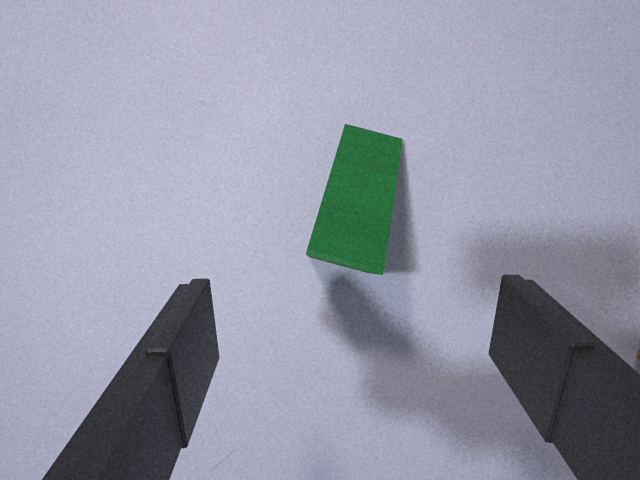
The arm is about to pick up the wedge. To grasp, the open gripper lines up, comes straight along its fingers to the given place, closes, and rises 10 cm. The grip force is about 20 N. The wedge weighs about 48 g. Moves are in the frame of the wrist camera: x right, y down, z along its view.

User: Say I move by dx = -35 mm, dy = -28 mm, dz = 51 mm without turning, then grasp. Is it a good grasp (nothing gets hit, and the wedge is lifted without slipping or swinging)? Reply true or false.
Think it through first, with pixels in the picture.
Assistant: Open fingertips: (164, 227) and (355, 224)
Their height above the table: 32 mm
Way in: a finger hits the wedge at (379, 273).
Answer: false
